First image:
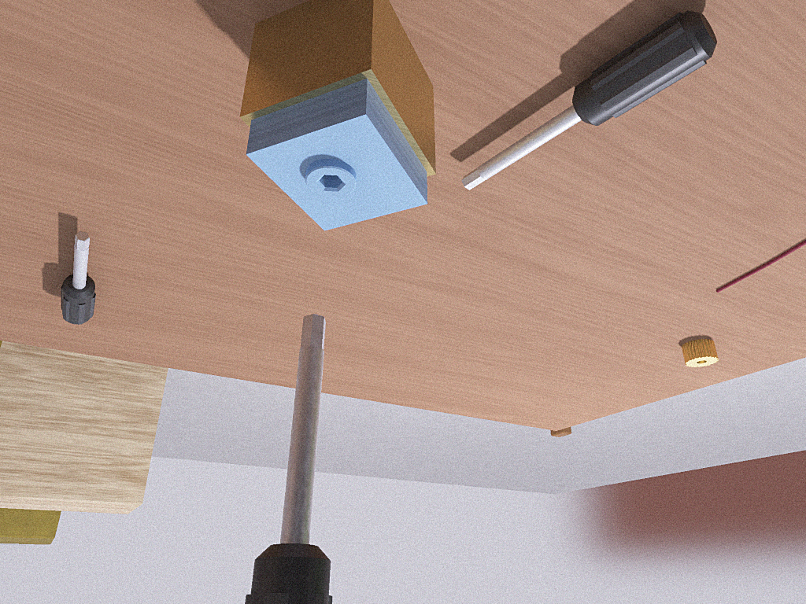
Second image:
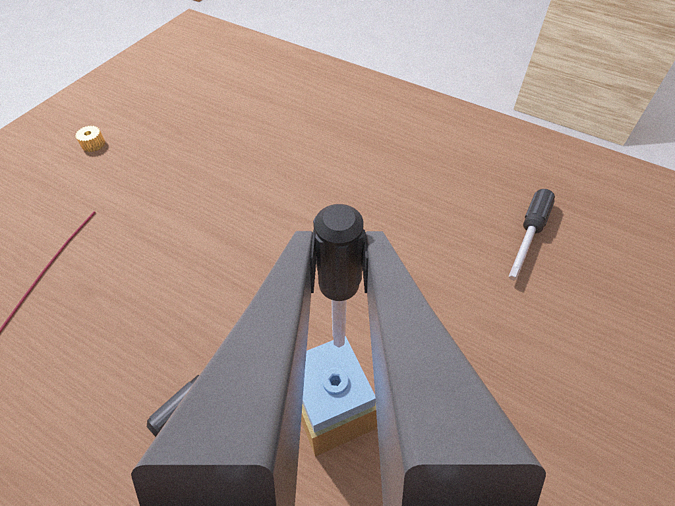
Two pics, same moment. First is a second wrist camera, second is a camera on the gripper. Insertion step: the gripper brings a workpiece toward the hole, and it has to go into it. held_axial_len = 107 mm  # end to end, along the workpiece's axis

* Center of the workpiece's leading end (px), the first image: (314, 318)
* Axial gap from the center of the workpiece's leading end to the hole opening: 44.7 mm
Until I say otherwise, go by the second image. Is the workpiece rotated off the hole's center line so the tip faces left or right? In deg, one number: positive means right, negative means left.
0
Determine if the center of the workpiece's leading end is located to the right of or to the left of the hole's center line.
Right
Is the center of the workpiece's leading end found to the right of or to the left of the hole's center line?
Right
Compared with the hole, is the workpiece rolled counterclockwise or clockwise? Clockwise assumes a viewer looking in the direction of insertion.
Clockwise
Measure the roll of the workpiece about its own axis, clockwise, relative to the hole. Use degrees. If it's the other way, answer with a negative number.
24
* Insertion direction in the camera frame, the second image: [0.00, 0.60, 0.80]
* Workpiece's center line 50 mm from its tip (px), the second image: (339, 296)
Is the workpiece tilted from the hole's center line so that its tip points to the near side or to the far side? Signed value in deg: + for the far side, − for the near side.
3
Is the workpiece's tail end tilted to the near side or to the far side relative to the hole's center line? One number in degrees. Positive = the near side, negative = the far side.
3
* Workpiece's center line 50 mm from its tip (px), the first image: (298, 504)
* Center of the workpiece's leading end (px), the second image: (339, 342)
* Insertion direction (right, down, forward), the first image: [0.00, -0.90, 0.44]
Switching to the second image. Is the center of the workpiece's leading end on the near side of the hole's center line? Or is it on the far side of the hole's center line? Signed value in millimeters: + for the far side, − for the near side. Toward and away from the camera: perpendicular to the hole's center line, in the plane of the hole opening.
2.8
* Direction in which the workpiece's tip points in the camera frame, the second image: [0.00, 0.55, 0.83]
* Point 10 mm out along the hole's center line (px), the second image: (335, 373)
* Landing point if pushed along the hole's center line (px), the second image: (339, 375)
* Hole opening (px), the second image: (335, 380)
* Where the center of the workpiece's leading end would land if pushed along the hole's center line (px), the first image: (324, 188)
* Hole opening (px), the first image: (330, 183)
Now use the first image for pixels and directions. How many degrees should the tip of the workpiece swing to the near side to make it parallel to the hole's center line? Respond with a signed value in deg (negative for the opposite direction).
3
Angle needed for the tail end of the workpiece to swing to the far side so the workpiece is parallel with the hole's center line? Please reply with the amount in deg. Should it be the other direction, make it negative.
3
